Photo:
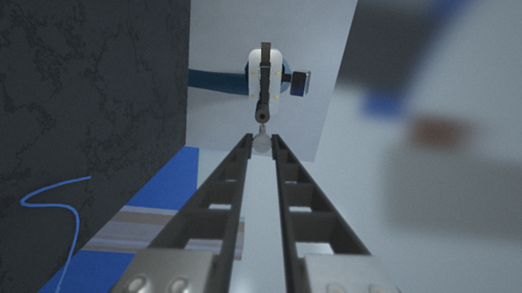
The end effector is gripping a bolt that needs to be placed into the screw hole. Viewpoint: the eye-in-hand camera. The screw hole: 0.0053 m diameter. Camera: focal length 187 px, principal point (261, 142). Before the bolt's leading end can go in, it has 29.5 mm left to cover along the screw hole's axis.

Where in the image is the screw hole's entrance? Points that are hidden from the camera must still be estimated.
(262, 116)
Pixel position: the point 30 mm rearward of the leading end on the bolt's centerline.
(262, 144)
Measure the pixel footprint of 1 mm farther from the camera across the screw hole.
1.1
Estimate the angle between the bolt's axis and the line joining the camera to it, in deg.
21°
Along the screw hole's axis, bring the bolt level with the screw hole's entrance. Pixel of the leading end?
(262, 115)
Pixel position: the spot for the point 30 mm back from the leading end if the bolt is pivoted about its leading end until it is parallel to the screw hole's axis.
(262, 144)
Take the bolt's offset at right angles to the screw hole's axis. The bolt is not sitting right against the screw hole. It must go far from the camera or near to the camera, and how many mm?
Far from the camera, by 1.4 mm.
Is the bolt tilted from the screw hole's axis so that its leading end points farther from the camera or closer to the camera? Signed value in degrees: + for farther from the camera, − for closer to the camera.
0
